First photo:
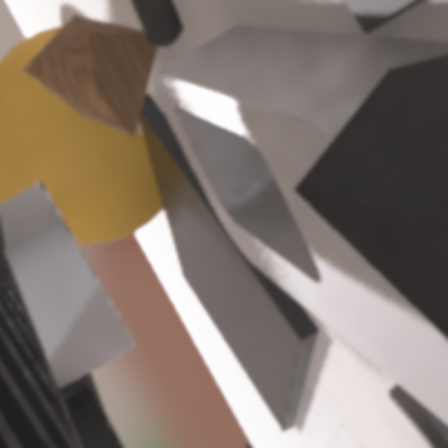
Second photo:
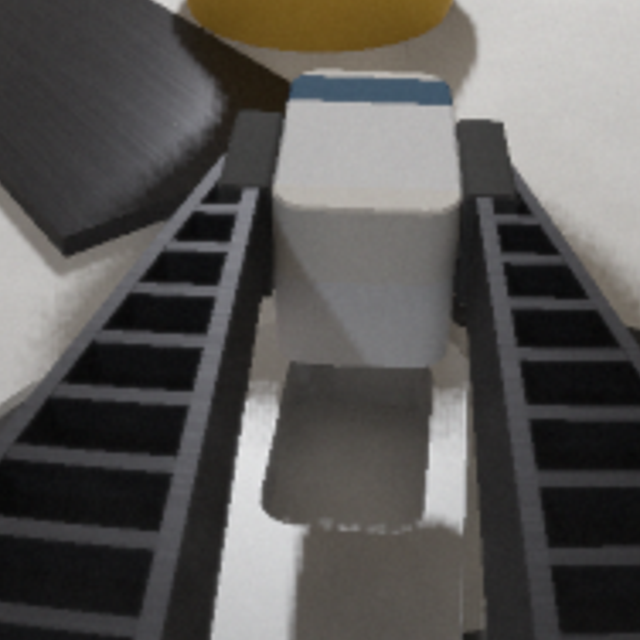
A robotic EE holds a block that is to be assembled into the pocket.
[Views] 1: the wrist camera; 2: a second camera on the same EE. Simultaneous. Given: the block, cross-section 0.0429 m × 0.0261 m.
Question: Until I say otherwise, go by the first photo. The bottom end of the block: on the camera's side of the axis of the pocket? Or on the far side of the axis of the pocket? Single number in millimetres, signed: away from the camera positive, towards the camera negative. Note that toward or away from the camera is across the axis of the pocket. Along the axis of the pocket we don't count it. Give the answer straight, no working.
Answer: 6
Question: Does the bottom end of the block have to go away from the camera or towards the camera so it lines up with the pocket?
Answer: Towards
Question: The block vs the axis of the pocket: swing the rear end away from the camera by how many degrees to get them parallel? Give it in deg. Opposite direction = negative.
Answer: 0.0
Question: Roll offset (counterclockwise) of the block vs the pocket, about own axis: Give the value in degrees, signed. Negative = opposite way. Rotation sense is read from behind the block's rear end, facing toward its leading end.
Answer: 3.8
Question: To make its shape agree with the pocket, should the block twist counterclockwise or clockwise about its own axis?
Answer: Clockwise
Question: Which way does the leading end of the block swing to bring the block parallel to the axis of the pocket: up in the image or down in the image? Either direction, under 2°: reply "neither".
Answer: neither
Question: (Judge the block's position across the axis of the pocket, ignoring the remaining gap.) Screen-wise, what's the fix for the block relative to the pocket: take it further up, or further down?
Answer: Take it further down on the screen.
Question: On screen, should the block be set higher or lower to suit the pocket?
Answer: lower
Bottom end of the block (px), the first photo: (84, 254)
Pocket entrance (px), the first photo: (239, 186)
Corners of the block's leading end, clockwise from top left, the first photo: (40, 179), (66, 223), (141, 351), (98, 277)
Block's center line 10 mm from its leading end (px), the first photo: (38, 281)
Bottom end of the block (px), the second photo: (364, 281)
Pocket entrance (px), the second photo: (352, 433)
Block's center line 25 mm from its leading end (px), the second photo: (369, 148)
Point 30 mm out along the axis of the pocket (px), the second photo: (356, 300)
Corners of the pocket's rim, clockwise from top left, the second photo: (292, 346), (434, 358), (423, 537), (253, 521)
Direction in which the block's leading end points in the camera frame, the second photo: [-0.02, 0.85, 0.53]
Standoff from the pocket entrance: 29 mm
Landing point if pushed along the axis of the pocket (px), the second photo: (359, 409)
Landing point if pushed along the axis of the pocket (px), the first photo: (224, 174)
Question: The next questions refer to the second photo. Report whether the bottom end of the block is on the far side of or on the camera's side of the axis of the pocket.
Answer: Far side
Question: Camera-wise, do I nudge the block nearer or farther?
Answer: nearer
